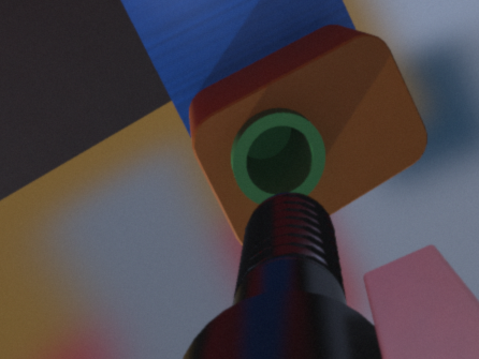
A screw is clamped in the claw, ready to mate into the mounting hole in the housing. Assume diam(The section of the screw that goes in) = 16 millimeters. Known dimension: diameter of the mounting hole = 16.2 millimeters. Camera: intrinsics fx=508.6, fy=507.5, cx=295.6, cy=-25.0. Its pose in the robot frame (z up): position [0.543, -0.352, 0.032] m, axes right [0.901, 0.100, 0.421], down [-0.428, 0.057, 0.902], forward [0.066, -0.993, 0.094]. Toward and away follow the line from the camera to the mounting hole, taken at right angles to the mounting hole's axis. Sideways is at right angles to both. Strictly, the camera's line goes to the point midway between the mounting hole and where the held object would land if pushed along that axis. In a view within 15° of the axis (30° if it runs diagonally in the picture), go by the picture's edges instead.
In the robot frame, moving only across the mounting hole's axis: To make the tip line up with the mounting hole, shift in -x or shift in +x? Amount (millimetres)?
4.9 mm +x
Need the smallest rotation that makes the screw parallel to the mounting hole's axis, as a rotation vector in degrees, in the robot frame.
[5, -1, -12]
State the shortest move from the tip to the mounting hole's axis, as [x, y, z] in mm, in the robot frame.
[4.9, -0.7, 0.7]
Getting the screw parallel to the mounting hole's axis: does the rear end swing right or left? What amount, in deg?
12° right
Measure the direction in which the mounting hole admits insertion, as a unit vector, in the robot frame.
[-0.15, -0.99, 0.00]
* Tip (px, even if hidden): (290, 234)
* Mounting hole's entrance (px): (280, 160)
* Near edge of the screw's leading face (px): (271, 197)
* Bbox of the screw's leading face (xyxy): [248, 193, 331, 276]
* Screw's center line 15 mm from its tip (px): (289, 289)
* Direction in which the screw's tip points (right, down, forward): [-0.01, -0.01, 1.00]
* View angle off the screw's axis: 28°
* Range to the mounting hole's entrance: 12.8 cm
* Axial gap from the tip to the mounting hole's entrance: 31.9 mm
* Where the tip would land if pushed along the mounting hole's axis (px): (260, 168)
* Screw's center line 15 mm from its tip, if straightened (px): (312, 285)
